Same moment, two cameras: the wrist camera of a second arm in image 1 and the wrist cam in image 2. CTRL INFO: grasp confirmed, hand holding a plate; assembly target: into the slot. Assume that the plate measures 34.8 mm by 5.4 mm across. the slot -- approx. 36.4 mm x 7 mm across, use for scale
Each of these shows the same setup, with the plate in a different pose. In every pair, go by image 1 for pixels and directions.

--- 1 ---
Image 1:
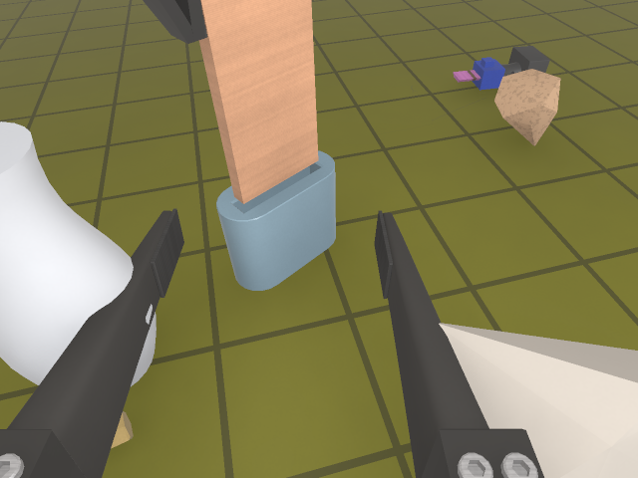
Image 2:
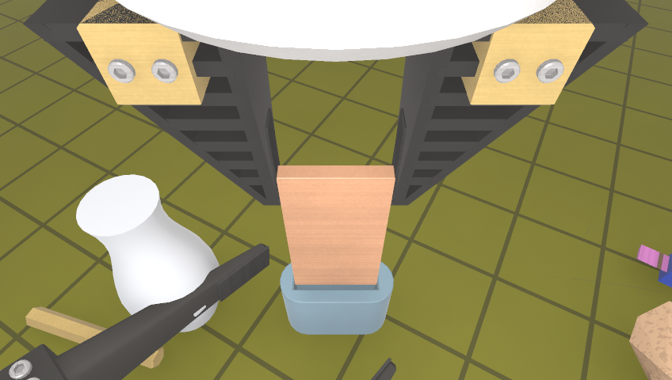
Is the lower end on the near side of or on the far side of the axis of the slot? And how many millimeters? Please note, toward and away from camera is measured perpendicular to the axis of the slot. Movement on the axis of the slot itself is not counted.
0 mm

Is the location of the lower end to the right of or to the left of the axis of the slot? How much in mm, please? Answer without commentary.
0 mm

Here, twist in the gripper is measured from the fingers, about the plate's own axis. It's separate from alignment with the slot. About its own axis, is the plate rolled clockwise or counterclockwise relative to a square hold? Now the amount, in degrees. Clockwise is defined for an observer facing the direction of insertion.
0°

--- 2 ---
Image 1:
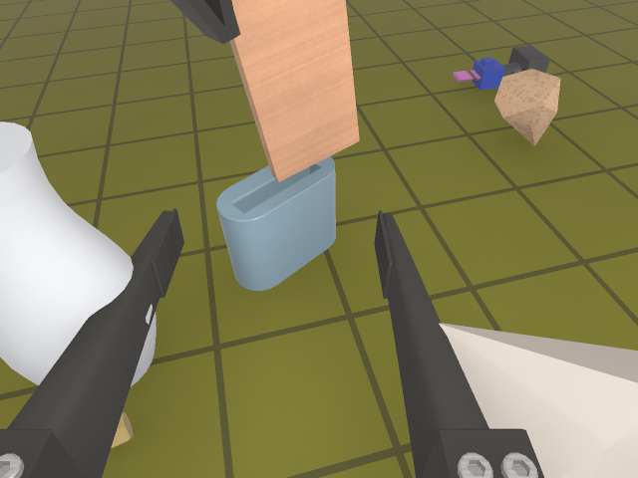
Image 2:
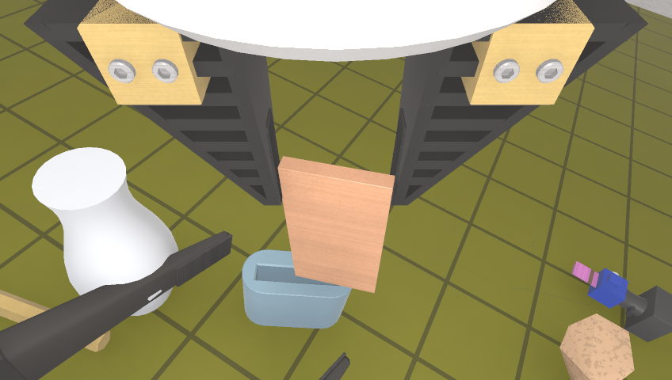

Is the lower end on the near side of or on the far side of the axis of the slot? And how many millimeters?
Far side, 8 mm

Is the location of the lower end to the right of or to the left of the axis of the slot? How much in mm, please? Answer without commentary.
Right, 15 mm

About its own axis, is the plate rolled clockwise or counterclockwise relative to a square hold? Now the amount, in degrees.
Clockwise, 14°
